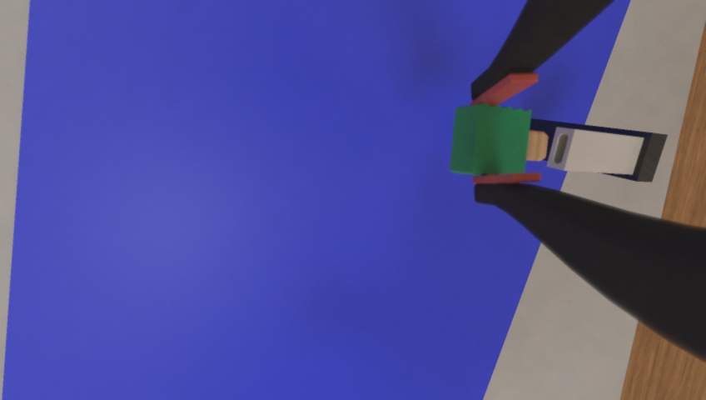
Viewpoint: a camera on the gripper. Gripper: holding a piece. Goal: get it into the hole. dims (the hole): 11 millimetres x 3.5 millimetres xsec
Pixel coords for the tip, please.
(544,146)
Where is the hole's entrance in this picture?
(560,148)
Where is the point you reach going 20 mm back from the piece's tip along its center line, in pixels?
(501,142)
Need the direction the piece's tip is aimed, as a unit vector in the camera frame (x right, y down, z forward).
[0.92, 0.01, 0.40]
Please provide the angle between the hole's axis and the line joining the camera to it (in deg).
38.0 degrees
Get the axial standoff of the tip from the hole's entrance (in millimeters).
12 mm
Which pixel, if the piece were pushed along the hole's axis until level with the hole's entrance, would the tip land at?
(566,148)
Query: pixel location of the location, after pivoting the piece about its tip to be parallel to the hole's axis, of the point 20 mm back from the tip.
(501,143)
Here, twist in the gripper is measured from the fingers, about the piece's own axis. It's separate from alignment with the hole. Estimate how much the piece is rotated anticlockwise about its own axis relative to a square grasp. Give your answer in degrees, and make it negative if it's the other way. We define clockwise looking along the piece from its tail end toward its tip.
-6.4
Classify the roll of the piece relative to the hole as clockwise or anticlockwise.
Anticlockwise
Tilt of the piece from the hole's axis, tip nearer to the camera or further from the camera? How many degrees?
Nearer, 0.1 degrees
